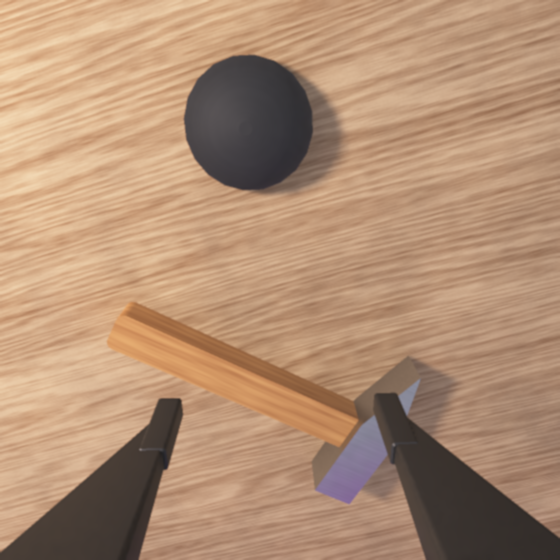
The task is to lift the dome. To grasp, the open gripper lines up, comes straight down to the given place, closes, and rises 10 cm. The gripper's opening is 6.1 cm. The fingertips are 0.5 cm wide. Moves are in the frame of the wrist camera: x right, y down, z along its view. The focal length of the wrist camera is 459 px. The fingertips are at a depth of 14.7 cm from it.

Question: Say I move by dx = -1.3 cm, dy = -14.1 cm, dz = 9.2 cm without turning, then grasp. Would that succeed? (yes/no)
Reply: no
